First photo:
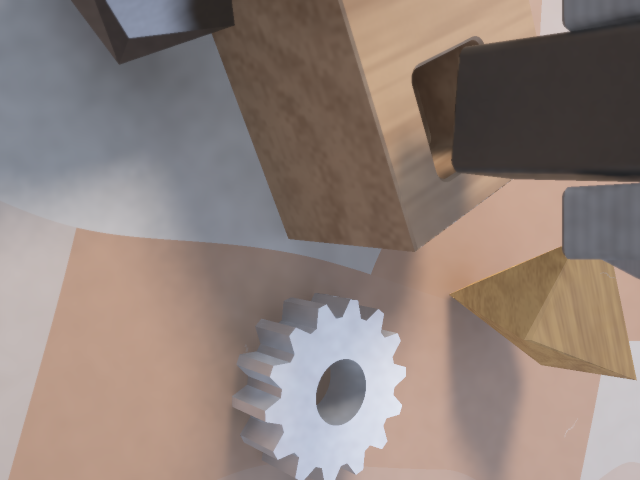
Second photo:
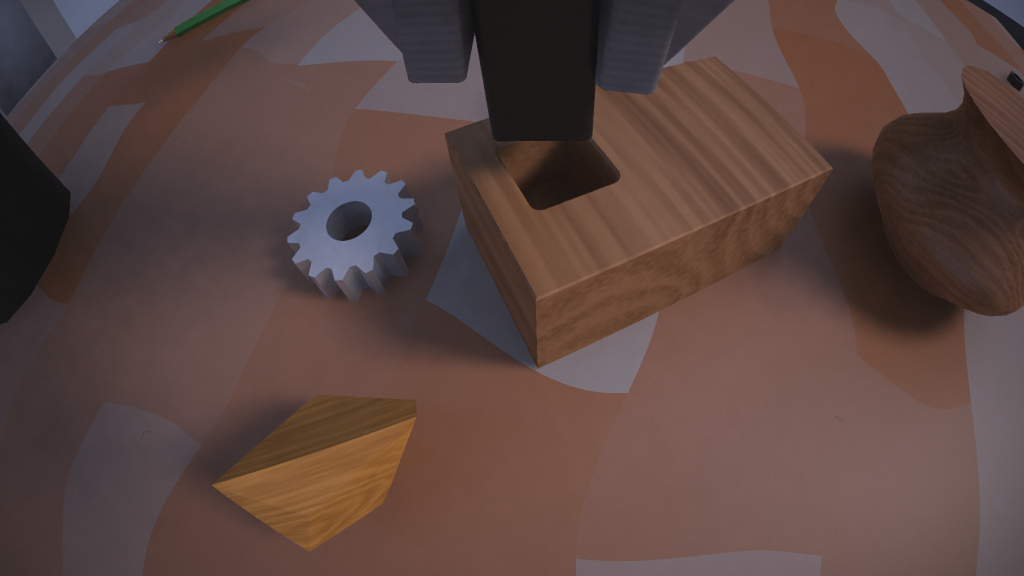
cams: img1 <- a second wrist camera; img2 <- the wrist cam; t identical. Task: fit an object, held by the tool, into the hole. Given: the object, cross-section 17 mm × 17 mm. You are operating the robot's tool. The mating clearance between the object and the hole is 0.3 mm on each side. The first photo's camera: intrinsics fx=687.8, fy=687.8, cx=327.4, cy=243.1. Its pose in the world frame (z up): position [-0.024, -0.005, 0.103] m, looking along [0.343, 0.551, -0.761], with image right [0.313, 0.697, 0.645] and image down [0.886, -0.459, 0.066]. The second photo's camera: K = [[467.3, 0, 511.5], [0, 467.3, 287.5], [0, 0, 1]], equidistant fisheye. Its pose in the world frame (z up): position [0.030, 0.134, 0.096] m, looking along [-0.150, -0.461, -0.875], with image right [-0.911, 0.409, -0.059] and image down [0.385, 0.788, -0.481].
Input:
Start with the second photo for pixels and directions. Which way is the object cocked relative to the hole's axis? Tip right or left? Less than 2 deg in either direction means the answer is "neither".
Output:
neither
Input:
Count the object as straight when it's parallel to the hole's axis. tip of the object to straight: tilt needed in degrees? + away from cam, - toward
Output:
-2.3°
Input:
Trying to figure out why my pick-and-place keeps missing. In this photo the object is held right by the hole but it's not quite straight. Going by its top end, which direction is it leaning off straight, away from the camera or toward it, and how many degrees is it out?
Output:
Toward the camera, 2.3°
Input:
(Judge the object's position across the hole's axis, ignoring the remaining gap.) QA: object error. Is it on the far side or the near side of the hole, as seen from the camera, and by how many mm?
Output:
Far side, 5 mm
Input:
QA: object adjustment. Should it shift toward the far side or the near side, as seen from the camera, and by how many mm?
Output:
Near side, 5 mm
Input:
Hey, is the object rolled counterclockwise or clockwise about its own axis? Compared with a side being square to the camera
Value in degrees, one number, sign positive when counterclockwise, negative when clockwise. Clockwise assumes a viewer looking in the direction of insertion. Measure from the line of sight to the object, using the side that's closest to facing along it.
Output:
-2.6
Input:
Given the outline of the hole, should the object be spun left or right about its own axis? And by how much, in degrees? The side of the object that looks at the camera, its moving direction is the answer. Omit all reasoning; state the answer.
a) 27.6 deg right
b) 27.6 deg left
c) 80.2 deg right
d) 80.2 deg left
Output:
a
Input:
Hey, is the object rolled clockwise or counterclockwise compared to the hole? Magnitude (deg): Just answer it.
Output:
Clockwise, 27.6 deg
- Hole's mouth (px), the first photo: (461, 108)
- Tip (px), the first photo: (487, 116)
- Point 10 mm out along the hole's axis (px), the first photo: (515, 102)
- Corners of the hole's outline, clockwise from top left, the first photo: (410, 71), (480, 36), (505, 139), (441, 183)
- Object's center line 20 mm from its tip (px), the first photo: (625, 109)
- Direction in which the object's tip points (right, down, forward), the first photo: [-0.67, -0.09, 0.73]
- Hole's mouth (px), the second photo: (556, 161)
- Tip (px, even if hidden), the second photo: (542, 110)
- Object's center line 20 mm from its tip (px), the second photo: (537, 16)
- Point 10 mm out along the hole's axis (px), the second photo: (557, 121)
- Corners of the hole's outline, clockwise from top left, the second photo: (494, 147), (574, 120), (621, 178), (534, 211)
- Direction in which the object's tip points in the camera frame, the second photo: [0.08, 0.45, 0.89]
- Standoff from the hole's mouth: 9 mm
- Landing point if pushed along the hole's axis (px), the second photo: (543, 144)
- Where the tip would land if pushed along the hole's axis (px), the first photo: (441, 120)
